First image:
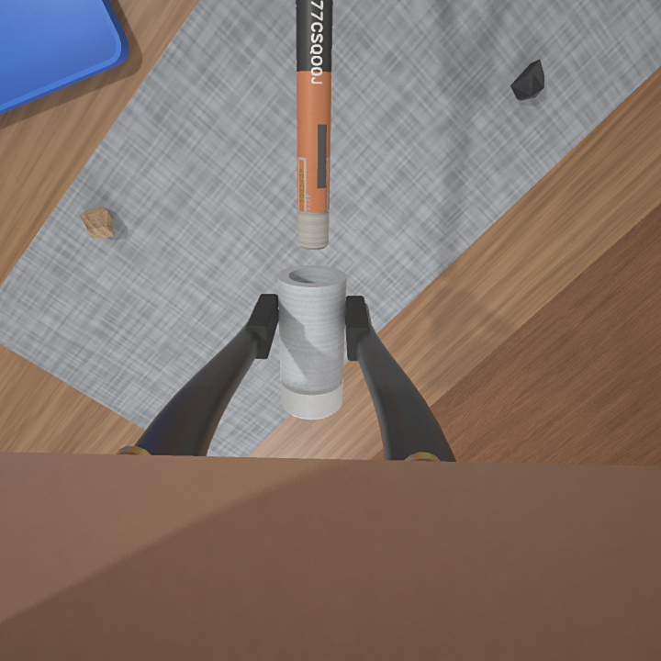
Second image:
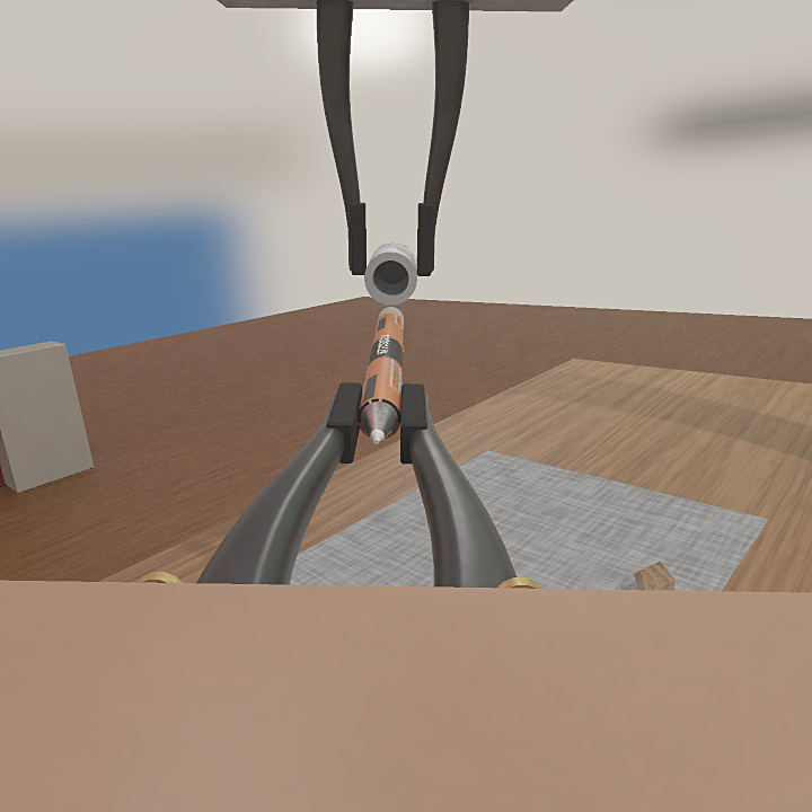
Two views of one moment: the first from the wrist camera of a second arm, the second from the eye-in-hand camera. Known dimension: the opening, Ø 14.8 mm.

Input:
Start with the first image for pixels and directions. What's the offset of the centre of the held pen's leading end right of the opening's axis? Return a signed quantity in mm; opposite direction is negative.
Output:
0
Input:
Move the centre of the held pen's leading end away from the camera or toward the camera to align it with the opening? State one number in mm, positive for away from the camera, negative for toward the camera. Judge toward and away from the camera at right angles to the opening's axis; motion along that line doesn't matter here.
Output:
-15
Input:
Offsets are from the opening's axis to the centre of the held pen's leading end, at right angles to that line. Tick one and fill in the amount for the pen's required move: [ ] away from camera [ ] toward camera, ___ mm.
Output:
Toward camera, 15 mm
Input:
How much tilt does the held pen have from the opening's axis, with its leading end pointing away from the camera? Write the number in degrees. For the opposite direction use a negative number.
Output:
0
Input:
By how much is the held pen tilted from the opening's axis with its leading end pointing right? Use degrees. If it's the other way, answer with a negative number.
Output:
0
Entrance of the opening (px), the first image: (312, 275)
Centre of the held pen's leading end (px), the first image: (313, 246)
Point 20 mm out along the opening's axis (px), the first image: (312, 211)
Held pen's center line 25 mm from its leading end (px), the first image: (313, 169)
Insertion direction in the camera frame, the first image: [-0.02, 0.91, 0.42]
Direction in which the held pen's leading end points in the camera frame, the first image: [-0.02, 0.91, 0.42]
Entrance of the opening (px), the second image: (390, 279)
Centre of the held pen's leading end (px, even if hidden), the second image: (391, 319)
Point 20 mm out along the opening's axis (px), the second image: (389, 286)
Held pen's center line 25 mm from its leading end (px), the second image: (389, 333)
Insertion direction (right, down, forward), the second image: [0.01, -0.34, 0.94]
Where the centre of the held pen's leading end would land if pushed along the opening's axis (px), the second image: (391, 316)
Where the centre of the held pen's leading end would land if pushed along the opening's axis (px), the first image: (313, 261)
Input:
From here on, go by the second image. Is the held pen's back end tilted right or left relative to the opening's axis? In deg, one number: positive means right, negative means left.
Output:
0
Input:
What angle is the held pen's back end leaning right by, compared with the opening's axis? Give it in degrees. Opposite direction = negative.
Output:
0
